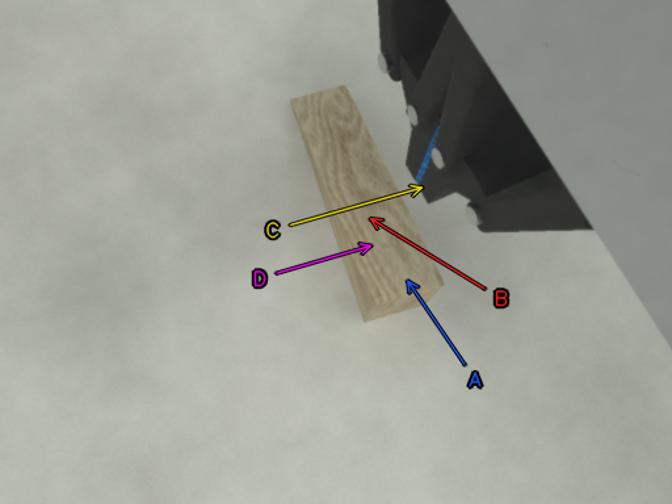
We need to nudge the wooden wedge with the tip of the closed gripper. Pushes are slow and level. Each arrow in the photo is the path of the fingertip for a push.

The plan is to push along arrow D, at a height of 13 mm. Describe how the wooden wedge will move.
It slides, and turns counterclockwise by about 15° (seen from above).

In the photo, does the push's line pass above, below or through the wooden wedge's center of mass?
Below it

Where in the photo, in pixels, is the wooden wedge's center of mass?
(367, 218)

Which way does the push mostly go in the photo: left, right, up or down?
right
